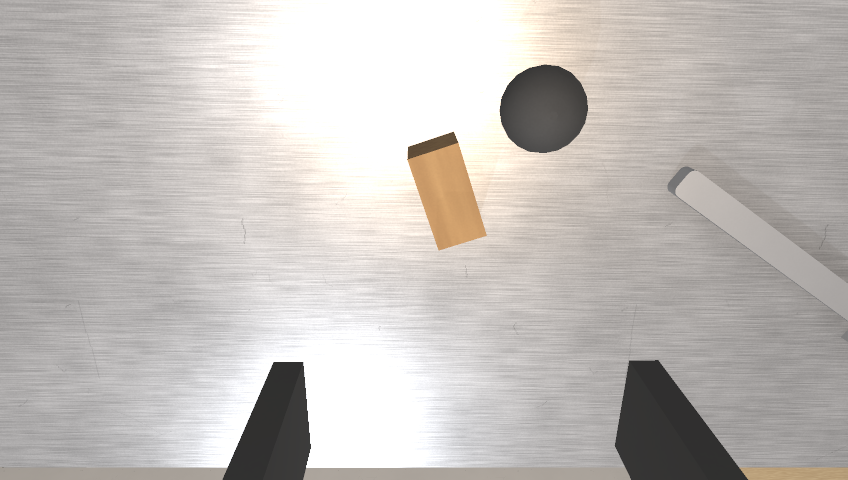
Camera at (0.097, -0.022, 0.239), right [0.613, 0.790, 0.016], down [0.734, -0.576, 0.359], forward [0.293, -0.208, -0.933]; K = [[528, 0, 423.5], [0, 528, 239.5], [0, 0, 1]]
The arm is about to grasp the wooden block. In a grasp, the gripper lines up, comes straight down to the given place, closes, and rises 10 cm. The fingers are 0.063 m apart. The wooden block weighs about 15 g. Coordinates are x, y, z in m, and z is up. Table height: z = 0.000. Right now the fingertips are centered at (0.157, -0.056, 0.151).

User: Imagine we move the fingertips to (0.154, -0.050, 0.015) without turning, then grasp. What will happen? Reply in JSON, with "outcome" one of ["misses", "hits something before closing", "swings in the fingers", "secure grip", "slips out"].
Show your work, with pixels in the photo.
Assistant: Open fingertips: (373, 190) and (517, 190)
Their height above the table: 0.015 m
Way in: clear.
The fingers overlap it by 0.012 m from their tips.
Width at the pads: 0.029 m
Once gripped, the pads press on it head-on.
Weight: about 15 g
Center of mass: (446, 190), 0.000 m horizontally from the middle of where it's gripped
The pads can hold that.
Answer: {"outcome": "secure grip"}

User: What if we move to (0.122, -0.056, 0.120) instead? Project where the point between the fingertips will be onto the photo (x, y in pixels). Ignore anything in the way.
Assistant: (366, 221)

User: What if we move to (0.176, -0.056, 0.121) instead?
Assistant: (497, 375)

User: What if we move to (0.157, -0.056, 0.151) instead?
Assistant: (466, 400)

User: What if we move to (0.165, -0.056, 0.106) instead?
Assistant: (467, 317)

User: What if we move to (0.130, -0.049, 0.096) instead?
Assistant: (412, 202)

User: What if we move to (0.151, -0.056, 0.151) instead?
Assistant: (446, 381)
